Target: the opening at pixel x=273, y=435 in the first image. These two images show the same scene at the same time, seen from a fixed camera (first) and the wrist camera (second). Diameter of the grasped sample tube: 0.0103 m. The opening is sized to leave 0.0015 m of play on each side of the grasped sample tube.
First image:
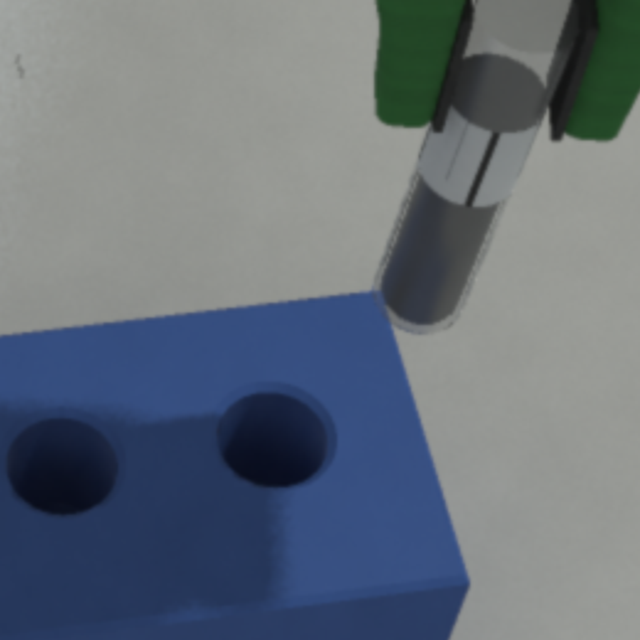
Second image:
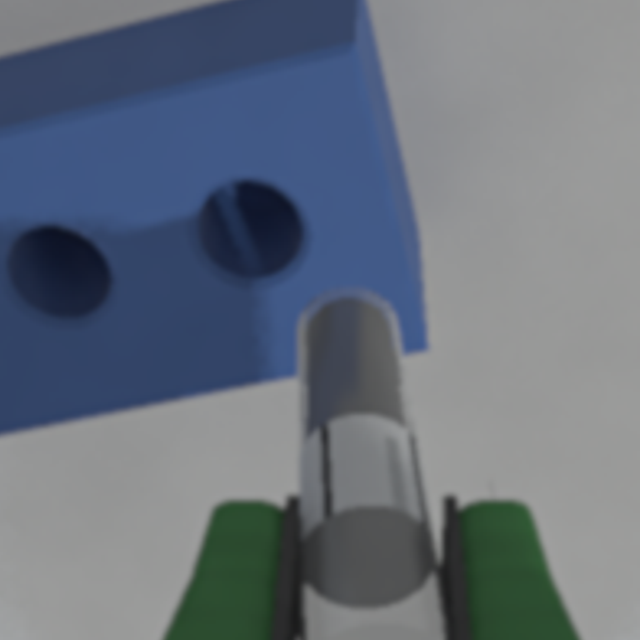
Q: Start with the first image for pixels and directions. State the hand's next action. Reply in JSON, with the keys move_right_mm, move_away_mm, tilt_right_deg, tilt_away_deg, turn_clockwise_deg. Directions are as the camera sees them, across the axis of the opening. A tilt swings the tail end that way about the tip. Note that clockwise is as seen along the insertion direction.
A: {"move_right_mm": -11.9, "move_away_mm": -5.2, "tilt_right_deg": -3, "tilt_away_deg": -2, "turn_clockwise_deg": 0}
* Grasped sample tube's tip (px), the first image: [416, 300]
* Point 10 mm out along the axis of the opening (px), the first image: [283, 390]
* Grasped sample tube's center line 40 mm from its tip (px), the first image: [507, 65]
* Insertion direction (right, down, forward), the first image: [-0.01, 0.59, 0.81]
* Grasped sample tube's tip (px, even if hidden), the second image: [347, 328]
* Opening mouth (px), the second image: [249, 234]
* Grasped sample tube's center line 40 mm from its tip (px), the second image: [371, 597]
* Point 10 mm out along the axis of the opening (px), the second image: [241, 272]
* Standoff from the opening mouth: 26.9 mm
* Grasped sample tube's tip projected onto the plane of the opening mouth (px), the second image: [351, 215]
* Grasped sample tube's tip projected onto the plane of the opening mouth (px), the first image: [379, 425]

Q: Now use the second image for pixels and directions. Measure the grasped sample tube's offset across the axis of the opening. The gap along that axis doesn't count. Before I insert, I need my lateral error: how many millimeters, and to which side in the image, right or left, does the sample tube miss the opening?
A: 12.2 mm, right

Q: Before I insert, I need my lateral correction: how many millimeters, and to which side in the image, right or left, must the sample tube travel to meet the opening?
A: 12.2 mm, left
